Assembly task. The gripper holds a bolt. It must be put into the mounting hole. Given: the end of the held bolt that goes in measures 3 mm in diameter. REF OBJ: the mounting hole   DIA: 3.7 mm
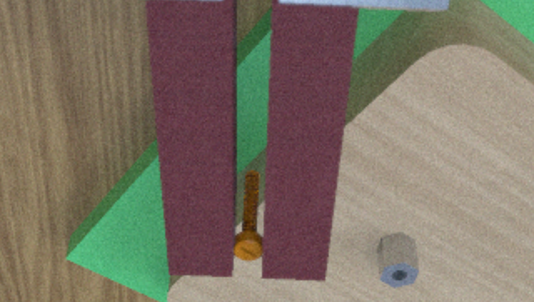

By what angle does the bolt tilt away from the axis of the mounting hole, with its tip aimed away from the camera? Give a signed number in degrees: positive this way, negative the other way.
+1.0

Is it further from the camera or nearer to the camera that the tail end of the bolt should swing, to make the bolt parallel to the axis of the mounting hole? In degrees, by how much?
1.0° further

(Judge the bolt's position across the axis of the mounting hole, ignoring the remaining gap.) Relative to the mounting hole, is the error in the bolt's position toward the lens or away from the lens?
Toward the lens

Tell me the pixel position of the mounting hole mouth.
[399, 275]

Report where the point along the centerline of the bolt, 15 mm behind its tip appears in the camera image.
[249, 227]

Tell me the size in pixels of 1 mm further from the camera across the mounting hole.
2.7

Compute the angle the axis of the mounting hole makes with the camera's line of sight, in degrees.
50.3

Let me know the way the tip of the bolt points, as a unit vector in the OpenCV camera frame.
[0.02, -0.75, 0.66]

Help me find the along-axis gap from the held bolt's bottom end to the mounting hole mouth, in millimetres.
1.2

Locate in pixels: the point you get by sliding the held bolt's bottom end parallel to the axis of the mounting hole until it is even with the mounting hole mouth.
[252, 171]

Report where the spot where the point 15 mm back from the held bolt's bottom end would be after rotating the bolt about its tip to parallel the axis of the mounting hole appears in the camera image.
[250, 228]

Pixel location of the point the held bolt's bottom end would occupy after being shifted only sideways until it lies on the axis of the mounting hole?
[399, 279]

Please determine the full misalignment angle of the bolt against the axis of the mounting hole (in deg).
1.0
